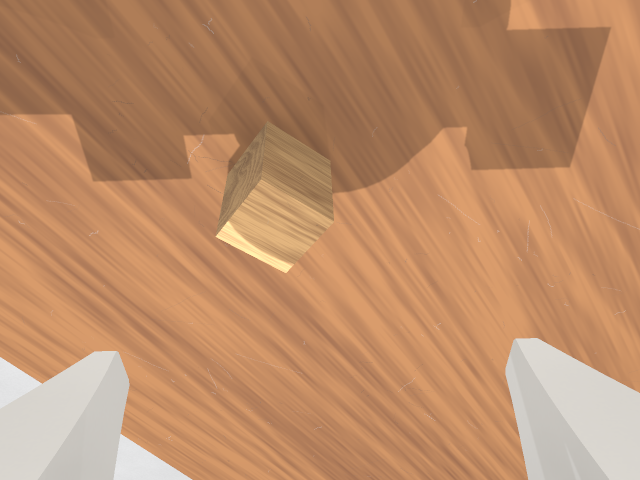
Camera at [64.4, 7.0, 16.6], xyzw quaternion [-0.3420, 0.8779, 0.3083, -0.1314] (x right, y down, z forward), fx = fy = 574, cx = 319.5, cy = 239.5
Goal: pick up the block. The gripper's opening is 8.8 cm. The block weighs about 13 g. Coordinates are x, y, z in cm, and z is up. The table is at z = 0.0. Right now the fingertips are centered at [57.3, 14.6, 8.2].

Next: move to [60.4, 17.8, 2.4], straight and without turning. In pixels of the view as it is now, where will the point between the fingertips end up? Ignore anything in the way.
[167, 216]

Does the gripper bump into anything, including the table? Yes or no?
Yes

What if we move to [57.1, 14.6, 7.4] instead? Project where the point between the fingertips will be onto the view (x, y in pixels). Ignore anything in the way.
[321, 338]

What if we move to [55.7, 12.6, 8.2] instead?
[427, 348]
